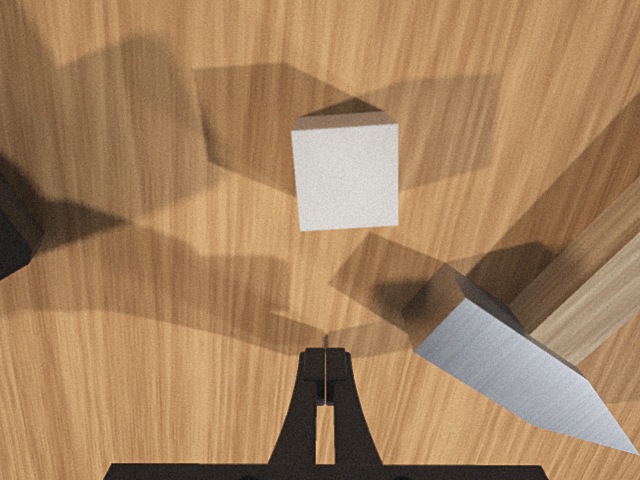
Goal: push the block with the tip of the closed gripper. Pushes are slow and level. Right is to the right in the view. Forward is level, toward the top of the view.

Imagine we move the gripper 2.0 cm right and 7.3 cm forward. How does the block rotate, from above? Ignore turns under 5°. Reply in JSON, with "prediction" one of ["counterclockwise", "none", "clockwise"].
{"prediction": "counterclockwise"}

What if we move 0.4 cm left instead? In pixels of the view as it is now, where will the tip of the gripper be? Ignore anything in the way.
(313, 360)
